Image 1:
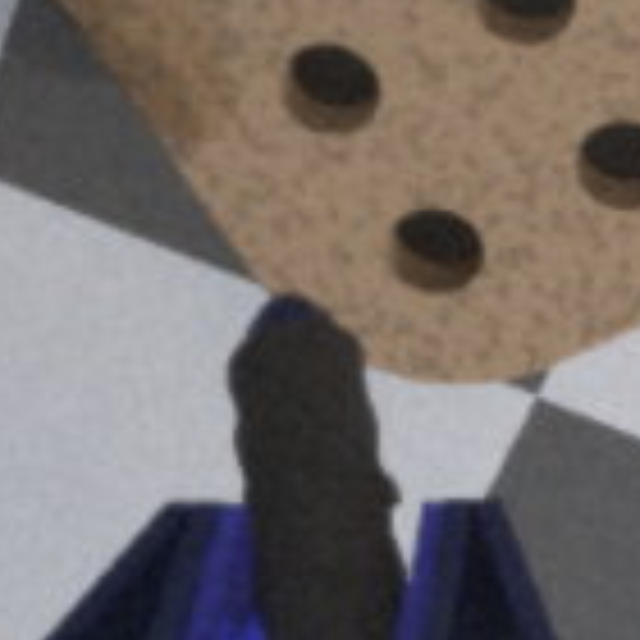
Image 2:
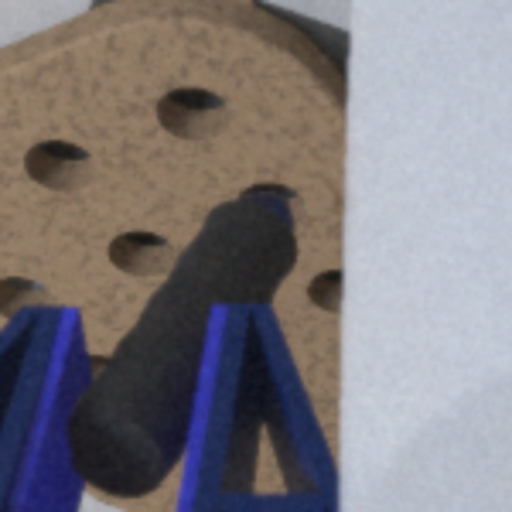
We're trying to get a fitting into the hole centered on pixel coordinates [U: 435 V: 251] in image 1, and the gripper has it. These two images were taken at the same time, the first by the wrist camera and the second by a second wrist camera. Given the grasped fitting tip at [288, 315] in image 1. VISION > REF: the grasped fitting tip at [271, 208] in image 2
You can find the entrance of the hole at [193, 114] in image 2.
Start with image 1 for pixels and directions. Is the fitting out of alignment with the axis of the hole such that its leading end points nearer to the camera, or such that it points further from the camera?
Nearer
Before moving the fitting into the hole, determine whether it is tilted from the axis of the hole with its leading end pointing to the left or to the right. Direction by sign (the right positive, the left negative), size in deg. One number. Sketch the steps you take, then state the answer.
Leading end at [288, 315]
20 mm back along its center line: [320, 525]
If it were straight, that would be at [226, 485]
The difference has a component of 101.5 px to the right
At about 16.31 px/mm, that's 101.5 / 16.31 = 6.2 mm
Its rear end leans asin(6.2 / 20) = 18° that way, so its leading end points to the left
Final answer: -18
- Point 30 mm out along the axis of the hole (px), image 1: [372, 490]
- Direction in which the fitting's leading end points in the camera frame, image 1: [-0.27, -0.60, 0.75]
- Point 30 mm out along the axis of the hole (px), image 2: [151, 353]
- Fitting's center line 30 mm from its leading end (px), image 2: [137, 417]
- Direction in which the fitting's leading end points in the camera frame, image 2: [0.25, -0.47, 0.85]
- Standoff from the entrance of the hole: 11.5 mm
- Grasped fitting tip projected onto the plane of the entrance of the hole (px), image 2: [281, 125]
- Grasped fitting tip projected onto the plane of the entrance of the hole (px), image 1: [317, 233]
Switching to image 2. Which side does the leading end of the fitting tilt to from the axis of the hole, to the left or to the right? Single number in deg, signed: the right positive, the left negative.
17
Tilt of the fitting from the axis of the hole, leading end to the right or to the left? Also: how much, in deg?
Right, 17°
